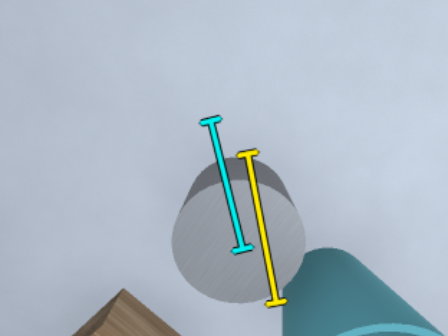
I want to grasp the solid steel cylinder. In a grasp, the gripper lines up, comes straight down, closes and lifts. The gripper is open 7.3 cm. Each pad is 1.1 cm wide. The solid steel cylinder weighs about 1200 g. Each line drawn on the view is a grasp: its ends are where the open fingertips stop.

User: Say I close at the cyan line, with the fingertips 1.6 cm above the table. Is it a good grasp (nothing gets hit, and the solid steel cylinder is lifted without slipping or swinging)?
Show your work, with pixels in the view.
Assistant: Open fingertips: (210, 120) and (242, 249)
Way in: a finger hits the solid steel cylinder at (255, 283).
Answer: No
